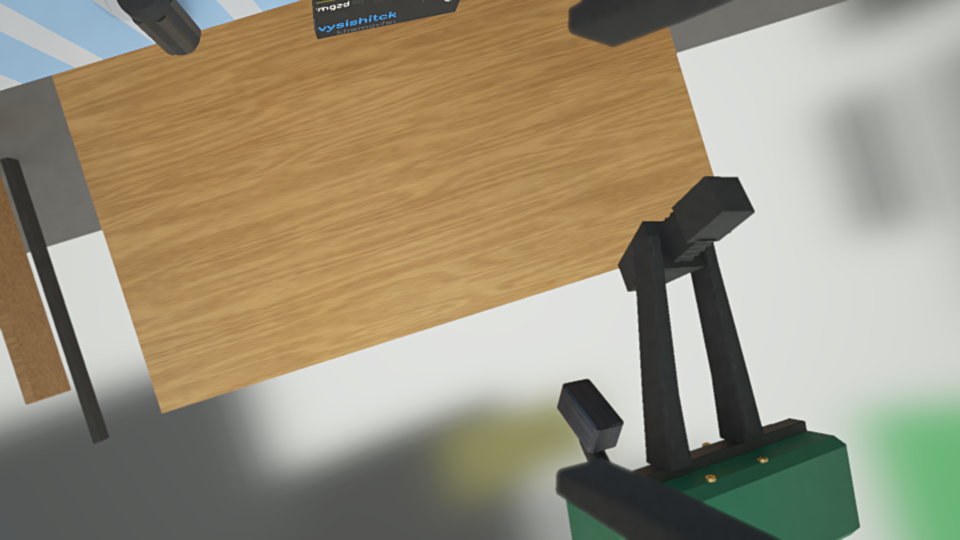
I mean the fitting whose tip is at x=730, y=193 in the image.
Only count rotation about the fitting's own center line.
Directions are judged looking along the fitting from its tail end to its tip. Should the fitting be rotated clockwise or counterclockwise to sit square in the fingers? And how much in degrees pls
clockwise, 5°
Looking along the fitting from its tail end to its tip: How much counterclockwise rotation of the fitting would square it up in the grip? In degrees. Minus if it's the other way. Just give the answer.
-5
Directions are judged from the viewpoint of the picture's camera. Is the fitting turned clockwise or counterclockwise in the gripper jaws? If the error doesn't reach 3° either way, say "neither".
clockwise
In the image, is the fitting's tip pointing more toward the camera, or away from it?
toward
